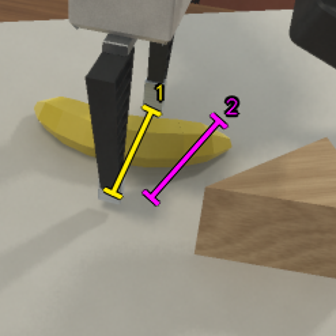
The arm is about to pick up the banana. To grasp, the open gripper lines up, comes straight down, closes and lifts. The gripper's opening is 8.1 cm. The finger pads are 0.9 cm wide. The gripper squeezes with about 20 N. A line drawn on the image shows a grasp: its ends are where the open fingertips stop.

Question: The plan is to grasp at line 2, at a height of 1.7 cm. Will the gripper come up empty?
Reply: Yes.
